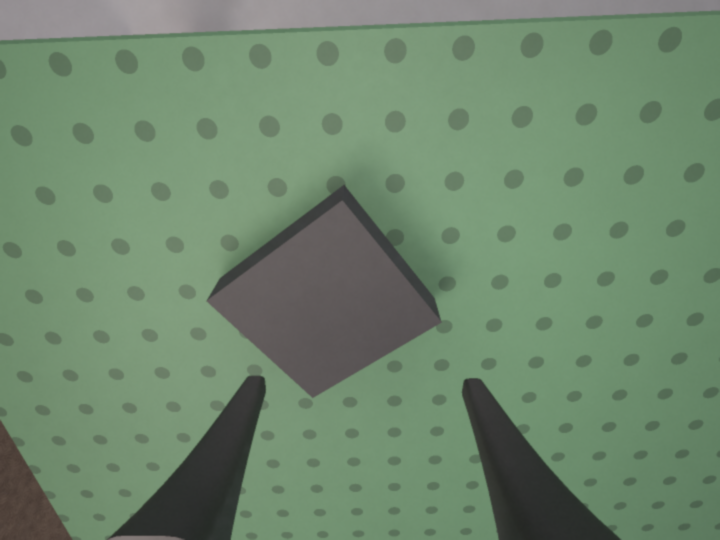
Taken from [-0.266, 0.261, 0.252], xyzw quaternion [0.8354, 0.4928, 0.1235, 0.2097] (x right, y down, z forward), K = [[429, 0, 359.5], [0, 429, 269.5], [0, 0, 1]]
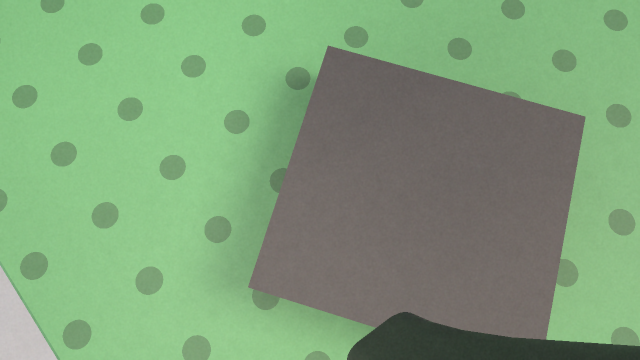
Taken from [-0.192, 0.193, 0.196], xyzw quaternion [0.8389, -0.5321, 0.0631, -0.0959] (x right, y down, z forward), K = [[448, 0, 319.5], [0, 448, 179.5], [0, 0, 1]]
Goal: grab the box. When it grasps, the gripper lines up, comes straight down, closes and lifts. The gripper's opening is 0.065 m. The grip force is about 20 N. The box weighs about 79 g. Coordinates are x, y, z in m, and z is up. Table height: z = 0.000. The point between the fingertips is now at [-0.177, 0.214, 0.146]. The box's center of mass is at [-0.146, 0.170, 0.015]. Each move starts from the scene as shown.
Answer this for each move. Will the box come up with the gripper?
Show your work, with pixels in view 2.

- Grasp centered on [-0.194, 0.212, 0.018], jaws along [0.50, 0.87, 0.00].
Open fingertips: [227, 200] and [319, 339]
Their height above the table: 0.018 m
Way in: clear.
The fingers overlap it by 0.011 m from their tips.
They meet a corner or a slope.
That's too steep for friction to hold.
Answer: No

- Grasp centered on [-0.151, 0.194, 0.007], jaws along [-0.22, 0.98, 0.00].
Open fingertips: [284, 179] and [432, 211]
Their height above the table: 0.007 m
Way in: a finger hits the box at [449, 212].
Answer: No
